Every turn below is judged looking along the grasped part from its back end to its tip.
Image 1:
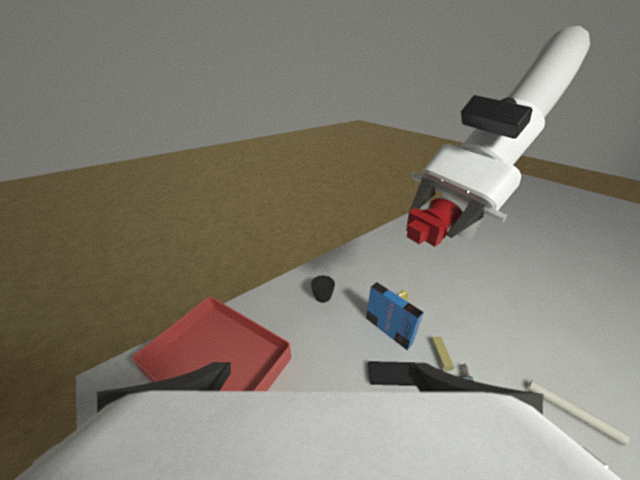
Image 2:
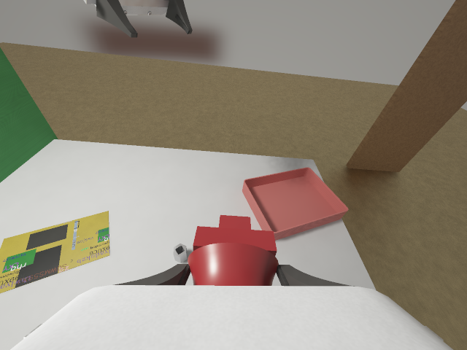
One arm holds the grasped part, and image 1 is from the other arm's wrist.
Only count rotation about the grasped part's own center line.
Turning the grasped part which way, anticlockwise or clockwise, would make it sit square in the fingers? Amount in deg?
4 deg anticlockwise
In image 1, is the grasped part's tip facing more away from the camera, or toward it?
toward
